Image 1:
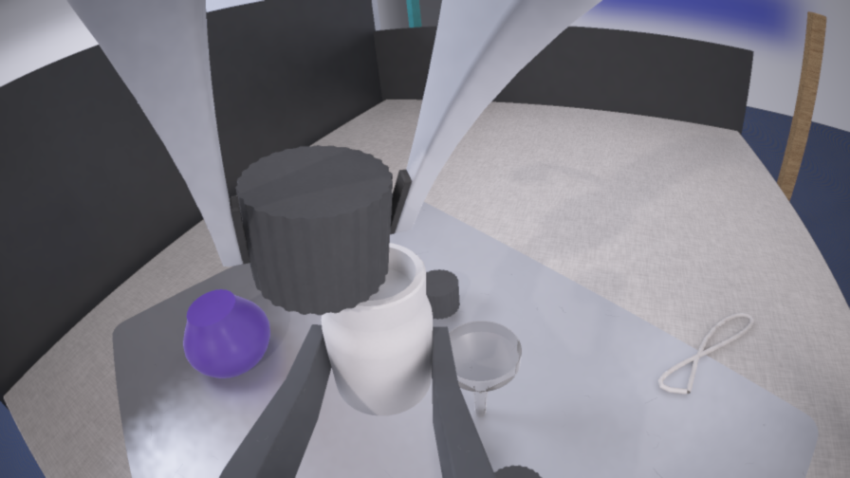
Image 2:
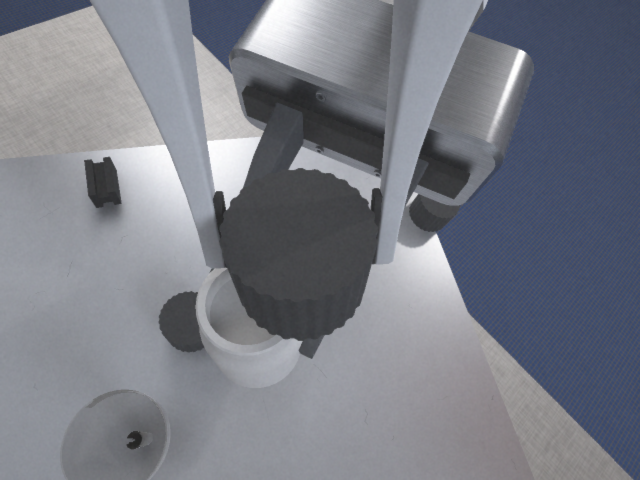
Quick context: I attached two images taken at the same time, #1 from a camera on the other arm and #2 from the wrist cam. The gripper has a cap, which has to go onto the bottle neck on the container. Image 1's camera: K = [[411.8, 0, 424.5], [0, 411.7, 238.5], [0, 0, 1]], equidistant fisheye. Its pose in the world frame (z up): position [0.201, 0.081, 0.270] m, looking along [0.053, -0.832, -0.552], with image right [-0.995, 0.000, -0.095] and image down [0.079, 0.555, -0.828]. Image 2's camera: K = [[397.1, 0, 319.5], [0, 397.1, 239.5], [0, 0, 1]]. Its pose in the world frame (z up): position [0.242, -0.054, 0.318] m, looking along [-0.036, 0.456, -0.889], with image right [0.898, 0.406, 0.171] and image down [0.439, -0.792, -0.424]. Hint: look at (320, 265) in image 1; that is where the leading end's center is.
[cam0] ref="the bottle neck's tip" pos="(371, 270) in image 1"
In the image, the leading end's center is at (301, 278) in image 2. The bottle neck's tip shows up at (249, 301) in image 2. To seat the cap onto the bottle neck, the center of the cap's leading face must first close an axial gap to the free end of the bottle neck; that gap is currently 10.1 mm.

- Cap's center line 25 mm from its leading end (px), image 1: (314, 188)
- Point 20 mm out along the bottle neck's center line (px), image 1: (366, 216)
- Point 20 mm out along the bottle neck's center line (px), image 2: (244, 277)
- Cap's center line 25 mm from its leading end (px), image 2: (299, 235)
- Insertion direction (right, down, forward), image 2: [-0.09, 0.47, 0.88]
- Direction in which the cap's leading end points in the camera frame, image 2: [-0.02, 0.52, 0.85]
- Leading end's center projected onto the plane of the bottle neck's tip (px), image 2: (300, 290)
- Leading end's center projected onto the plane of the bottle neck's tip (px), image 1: (325, 292)

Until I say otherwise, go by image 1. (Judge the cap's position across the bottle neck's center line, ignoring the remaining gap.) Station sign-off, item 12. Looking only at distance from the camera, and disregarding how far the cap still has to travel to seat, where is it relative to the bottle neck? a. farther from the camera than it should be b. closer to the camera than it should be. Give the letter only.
b

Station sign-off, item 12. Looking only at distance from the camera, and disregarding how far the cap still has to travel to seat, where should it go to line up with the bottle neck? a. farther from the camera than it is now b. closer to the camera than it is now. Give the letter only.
a

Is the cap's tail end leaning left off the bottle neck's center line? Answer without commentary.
No

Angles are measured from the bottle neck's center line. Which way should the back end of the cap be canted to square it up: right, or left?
It should be canted left.

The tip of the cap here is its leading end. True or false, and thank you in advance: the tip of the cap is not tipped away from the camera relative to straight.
False

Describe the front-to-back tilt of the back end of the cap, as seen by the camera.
Leaning toward the camera

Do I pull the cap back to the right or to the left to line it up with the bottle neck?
right

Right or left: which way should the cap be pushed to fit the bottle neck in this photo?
It should be pushed to the right.

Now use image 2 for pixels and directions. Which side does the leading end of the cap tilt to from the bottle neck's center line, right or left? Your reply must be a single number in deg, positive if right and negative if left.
3.7

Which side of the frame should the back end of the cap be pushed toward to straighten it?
Right

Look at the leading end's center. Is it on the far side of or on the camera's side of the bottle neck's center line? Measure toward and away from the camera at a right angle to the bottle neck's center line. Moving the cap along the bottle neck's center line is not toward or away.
Far side

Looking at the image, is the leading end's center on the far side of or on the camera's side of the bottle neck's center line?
Far side
